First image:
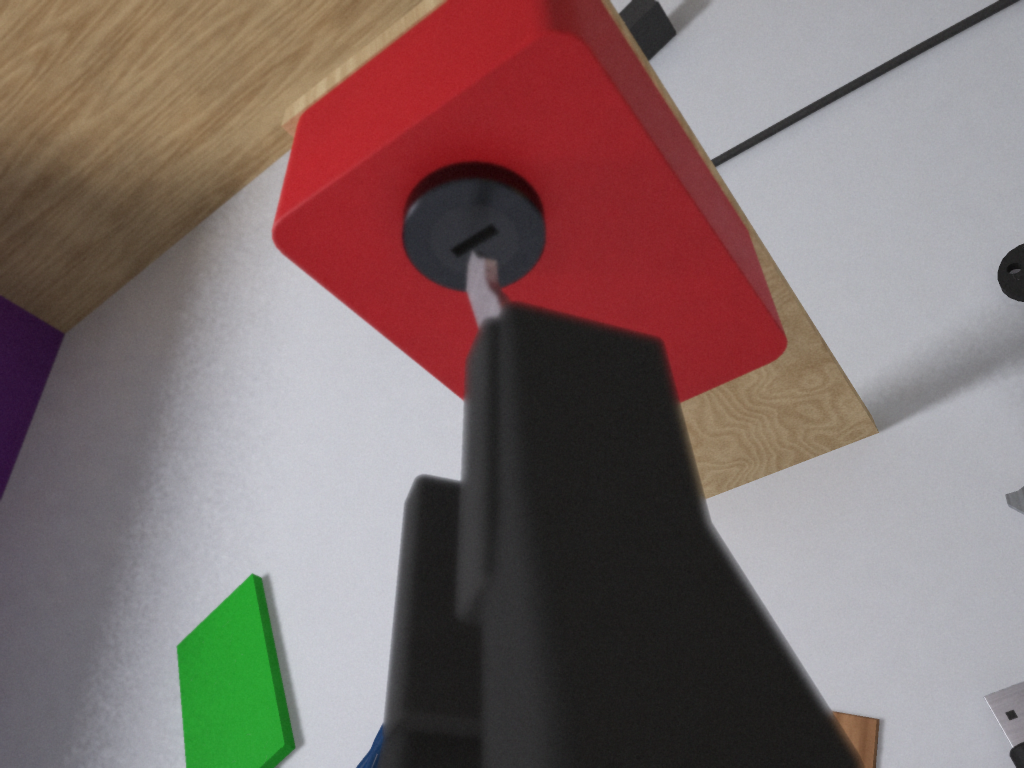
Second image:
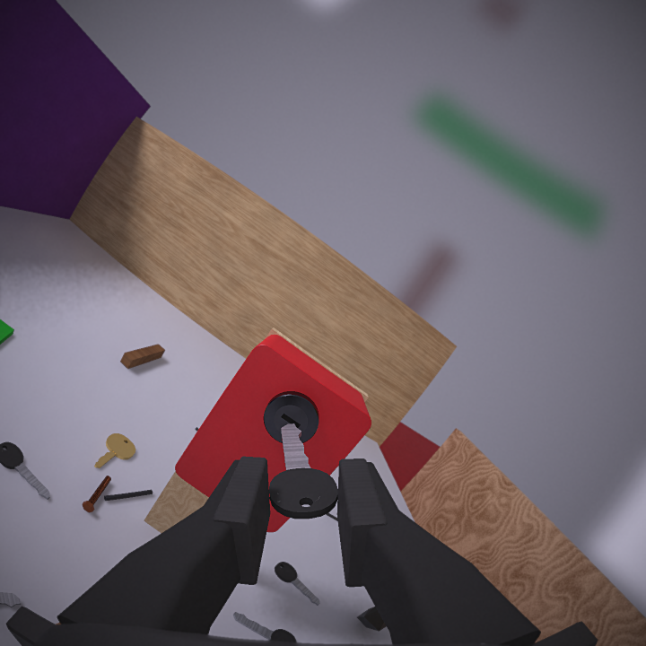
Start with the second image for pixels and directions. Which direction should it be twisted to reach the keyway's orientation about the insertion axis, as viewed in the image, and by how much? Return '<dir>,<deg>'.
clockwise,35

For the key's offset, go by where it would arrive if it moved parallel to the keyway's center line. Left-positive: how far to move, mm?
0.6 mm

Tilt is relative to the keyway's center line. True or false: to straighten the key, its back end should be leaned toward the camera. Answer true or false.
true

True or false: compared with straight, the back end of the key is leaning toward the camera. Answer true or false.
false

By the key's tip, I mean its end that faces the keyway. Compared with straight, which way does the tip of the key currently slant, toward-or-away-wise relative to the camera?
Toward the camera

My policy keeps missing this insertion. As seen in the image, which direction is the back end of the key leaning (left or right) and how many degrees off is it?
Right, 12 degrees

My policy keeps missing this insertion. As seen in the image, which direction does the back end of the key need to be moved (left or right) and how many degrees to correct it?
Left, 12 degrees

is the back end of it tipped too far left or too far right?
right
